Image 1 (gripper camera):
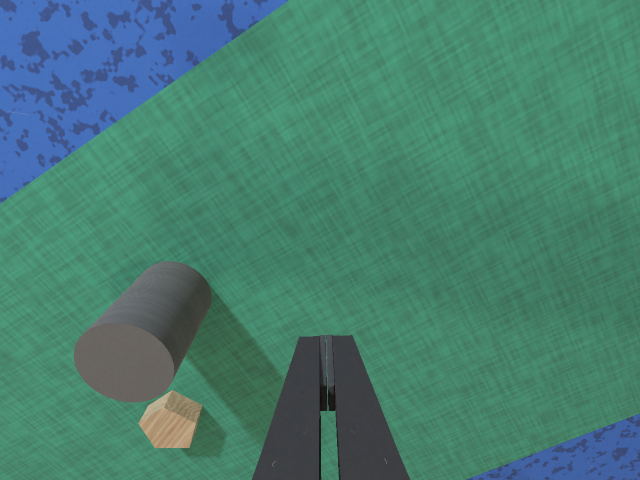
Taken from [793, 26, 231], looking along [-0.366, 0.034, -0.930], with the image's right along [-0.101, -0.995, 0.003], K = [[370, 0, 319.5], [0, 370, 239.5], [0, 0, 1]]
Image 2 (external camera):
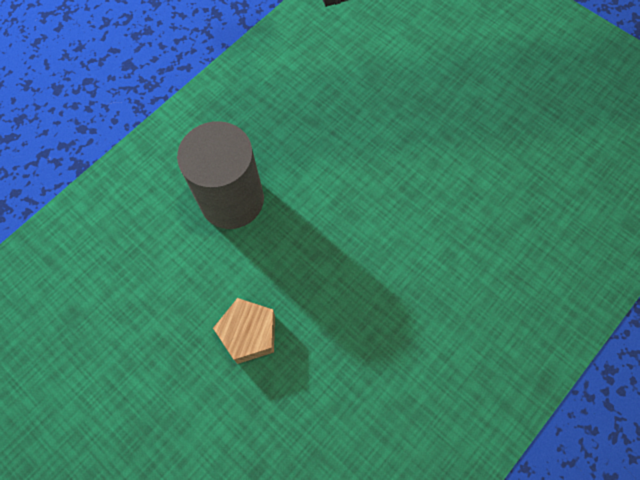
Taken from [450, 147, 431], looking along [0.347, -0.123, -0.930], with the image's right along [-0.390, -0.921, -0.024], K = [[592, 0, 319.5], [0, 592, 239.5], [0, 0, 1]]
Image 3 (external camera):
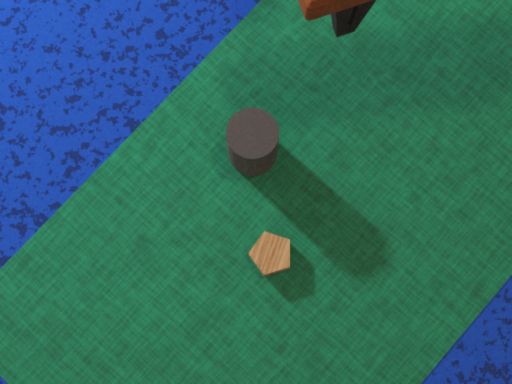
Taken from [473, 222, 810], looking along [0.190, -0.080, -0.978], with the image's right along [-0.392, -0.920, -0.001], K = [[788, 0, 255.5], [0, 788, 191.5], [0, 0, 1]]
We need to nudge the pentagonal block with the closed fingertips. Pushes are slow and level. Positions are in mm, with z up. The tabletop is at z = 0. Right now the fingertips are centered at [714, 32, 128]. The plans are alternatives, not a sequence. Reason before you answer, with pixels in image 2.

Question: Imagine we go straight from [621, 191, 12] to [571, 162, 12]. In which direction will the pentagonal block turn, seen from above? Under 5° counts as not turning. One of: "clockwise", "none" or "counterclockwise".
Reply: Center of mass: [247, 331]
Path: [189, 271] to [249, 316]
Looking along the push, its line passes 9 mm left of the center of mass.
Pushing on the left turns it clockwise.
Answer: clockwise

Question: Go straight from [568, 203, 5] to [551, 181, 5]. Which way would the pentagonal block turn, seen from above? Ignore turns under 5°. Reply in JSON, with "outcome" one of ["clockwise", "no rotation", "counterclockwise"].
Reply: Center of mass: [247, 331]
Path: [200, 345] to [236, 354]
Looking along the push, its line passes 17 mm right of the center of mass.
Pushing on the right turns it counterclockwise.
Answer: {"outcome": "counterclockwise"}

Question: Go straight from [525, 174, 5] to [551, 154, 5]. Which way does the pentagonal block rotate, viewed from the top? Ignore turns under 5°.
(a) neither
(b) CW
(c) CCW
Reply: Center of mass: [247, 331]
Path: [257, 384] to [271, 339]
Looking along the push, its line passes 18 mm right of the center of mass.
Pushing on the right turns it counterclockwise.
Answer: c
